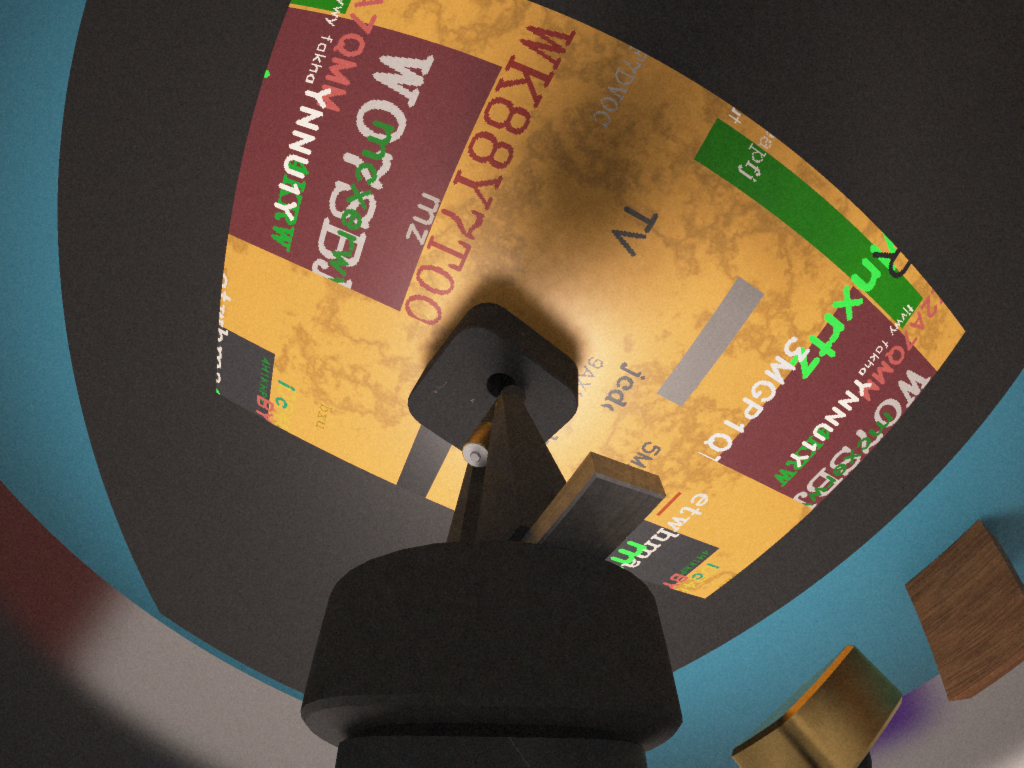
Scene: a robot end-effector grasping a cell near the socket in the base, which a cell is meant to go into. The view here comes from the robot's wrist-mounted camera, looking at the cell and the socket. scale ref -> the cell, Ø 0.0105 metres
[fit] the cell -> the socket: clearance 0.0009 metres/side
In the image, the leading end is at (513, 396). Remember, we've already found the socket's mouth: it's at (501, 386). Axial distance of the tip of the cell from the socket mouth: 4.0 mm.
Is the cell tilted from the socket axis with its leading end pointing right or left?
right

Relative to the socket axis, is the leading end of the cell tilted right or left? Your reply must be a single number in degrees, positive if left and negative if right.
-10

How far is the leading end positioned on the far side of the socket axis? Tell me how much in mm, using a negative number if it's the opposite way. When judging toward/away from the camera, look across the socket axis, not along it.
+1

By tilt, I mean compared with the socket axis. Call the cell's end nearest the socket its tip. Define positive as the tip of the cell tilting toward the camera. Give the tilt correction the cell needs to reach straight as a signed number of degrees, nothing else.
3

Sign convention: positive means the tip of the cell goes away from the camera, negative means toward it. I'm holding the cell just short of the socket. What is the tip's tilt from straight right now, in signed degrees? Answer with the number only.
3

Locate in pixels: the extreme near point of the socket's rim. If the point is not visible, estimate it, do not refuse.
(504, 373)

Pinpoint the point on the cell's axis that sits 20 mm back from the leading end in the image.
(498, 420)

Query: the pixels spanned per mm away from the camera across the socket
2.0

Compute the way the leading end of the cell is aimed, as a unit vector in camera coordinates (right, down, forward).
[0.29, -0.42, 0.86]

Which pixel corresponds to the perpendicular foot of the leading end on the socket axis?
(499, 391)
